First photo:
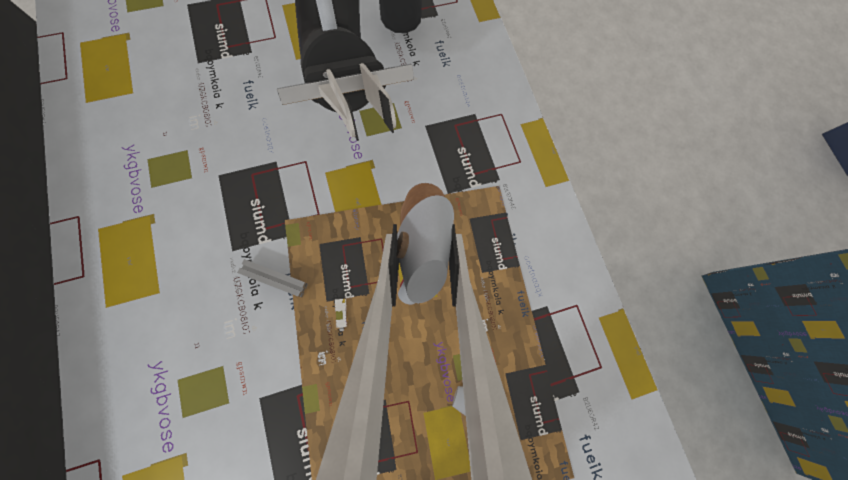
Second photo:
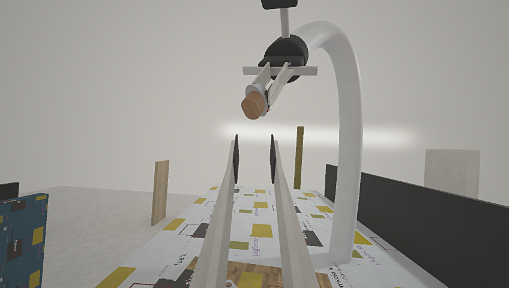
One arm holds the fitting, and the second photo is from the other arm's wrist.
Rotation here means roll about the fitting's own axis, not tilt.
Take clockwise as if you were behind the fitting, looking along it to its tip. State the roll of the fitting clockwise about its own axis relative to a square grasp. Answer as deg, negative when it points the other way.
+21
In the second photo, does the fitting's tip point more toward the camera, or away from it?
toward
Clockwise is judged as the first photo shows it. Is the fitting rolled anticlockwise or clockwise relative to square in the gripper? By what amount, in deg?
21 degrees clockwise
